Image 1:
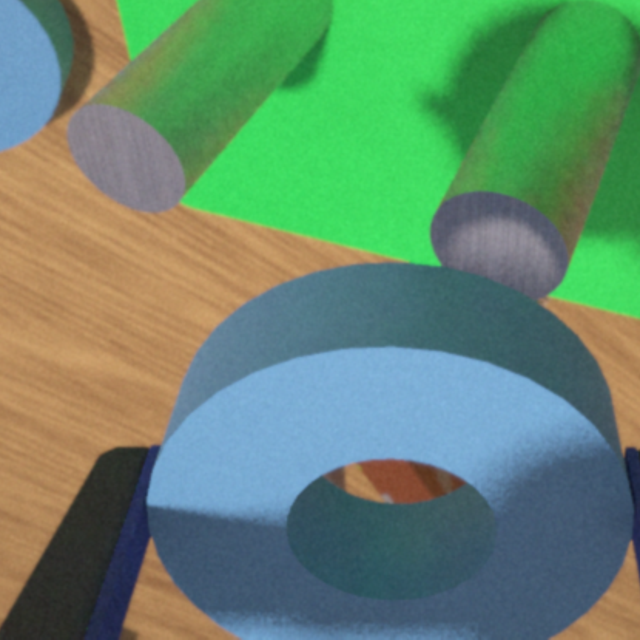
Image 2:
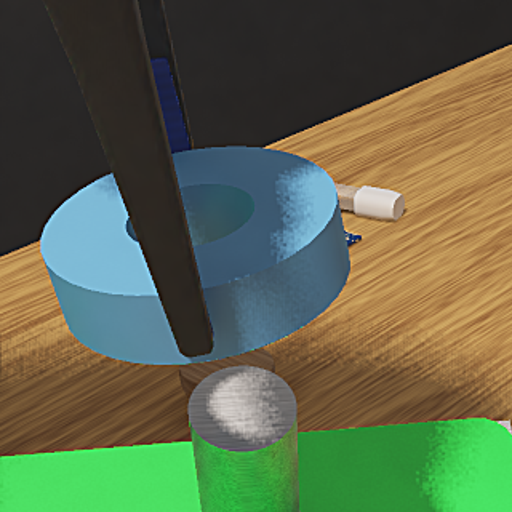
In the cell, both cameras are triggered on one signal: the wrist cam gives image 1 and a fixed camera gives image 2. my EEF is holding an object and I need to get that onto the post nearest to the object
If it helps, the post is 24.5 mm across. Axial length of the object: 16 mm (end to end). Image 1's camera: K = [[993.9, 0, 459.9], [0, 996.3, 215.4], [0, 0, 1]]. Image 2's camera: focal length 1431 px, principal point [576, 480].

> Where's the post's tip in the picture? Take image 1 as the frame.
[497, 249]

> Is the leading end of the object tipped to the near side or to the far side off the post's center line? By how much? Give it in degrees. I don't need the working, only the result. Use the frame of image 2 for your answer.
near side, 19°

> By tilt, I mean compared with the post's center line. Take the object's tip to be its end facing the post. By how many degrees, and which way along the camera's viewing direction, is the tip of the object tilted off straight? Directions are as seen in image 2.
19° toward the camera

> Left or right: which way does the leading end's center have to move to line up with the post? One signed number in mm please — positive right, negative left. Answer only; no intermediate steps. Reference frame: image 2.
4.7

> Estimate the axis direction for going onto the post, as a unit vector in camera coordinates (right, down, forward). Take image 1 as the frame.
[0.32, -0.62, 0.72]

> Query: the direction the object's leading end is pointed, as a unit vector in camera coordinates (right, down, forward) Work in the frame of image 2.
[0.07, 0.76, 0.64]

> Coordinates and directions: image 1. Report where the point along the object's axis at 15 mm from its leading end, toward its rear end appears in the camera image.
[392, 529]

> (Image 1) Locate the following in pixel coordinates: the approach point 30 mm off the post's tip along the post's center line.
[438, 380]

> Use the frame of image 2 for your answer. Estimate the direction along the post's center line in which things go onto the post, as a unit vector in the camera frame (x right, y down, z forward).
[-0.14, 0.55, 0.83]

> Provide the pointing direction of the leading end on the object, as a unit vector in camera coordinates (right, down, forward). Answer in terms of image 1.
[-0.01, -0.54, 0.84]

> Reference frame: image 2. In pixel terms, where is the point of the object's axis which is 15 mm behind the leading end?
[191, 218]

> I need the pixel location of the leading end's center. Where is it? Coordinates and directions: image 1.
[397, 438]

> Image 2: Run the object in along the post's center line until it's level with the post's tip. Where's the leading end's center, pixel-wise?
[222, 411]

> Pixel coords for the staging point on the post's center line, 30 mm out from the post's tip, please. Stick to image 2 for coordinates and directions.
[236, 325]

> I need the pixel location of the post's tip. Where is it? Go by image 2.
[242, 408]

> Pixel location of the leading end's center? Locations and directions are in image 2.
[209, 283]

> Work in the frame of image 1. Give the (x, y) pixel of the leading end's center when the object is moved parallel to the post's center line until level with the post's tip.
[495, 227]

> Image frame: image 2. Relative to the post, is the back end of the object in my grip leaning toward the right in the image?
No

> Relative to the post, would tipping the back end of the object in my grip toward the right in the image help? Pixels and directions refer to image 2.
Yes

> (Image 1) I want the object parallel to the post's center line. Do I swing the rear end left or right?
left

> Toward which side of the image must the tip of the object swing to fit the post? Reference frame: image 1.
Right
